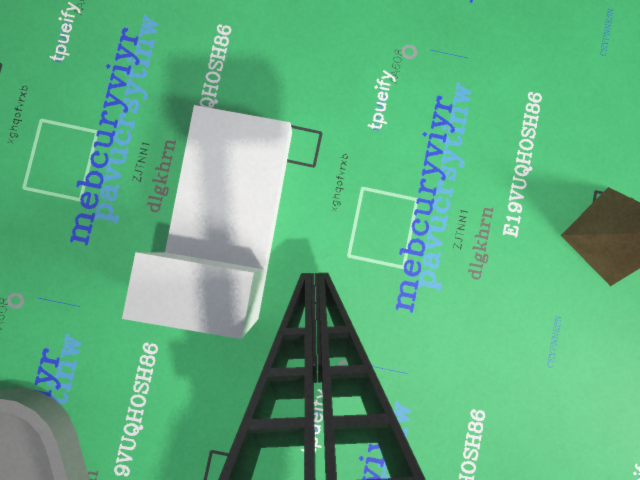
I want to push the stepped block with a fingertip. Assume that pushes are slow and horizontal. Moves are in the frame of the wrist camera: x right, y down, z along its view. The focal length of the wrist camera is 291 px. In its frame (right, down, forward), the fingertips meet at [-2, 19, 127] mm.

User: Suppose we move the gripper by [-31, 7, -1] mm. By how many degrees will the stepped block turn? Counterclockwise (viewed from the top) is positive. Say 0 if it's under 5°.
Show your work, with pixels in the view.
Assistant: The push goes from [314, 284] to [242, 301].
In the view, it goes mostly left.
The center of mass is at [218, 239]. Projected to the push's height, it's at [205, 237].
The push's line passes below the center of mass.
Pushing left, below the center of mass, turns it clockwise.
Answer: -10

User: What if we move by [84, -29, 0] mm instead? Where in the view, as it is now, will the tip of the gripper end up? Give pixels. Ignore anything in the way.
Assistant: [507, 217]

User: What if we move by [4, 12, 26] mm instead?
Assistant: [323, 300]

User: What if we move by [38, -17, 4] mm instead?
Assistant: [398, 244]

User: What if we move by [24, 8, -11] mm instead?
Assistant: [373, 310]

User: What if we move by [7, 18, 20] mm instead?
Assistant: [330, 314]

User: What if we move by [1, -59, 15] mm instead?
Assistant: [317, 159]
